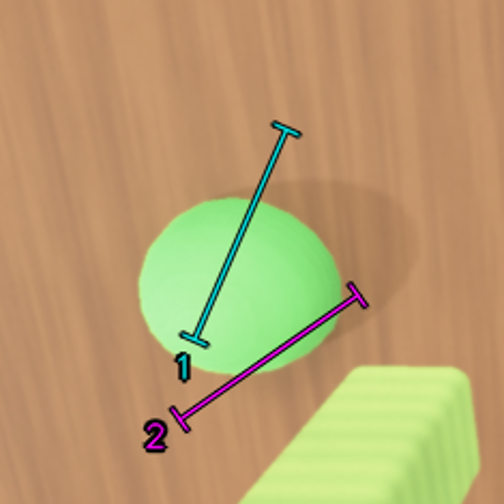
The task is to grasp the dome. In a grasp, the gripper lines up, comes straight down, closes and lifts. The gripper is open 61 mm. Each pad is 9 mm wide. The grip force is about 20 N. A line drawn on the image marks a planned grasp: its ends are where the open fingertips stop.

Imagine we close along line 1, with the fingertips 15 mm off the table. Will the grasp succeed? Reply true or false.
false
